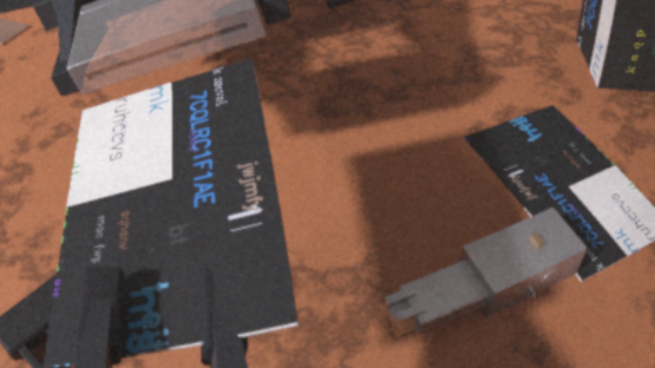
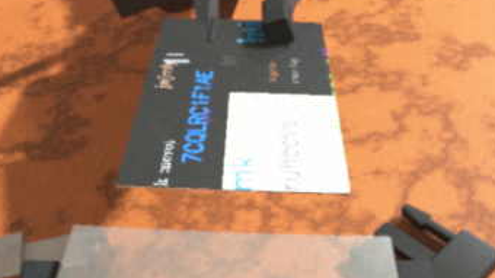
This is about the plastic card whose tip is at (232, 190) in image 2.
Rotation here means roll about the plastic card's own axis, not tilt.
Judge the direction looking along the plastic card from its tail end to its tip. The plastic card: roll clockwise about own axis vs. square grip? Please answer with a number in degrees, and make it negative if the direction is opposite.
-22

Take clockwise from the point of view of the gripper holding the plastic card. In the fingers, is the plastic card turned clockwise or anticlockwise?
Anticlockwise

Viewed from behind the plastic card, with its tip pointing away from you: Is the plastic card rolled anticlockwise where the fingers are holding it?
Yes

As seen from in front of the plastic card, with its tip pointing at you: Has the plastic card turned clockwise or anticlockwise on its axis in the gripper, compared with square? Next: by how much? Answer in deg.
Clockwise, 22 degrees

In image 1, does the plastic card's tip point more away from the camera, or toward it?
Away
